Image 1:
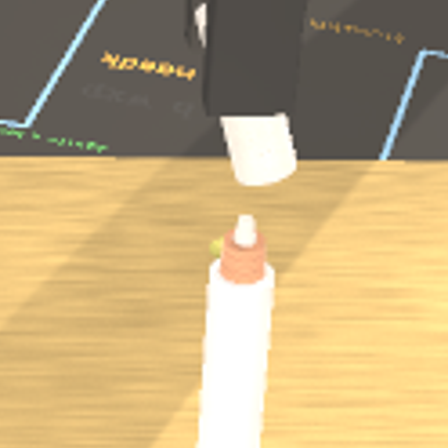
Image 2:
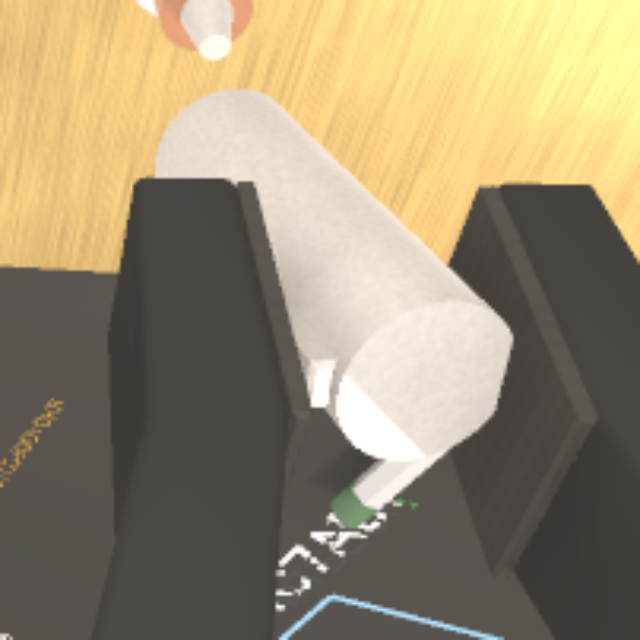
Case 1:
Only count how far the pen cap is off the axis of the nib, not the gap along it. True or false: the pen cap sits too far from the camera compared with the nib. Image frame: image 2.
True

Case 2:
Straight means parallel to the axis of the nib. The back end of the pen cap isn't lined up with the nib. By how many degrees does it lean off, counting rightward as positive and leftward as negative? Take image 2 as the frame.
+15°

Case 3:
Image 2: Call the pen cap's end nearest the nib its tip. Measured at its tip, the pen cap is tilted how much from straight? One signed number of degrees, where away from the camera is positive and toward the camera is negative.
+11°

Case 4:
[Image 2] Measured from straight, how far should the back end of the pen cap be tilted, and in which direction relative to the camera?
11°, away from the camera

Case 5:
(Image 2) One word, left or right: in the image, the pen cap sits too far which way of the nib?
left
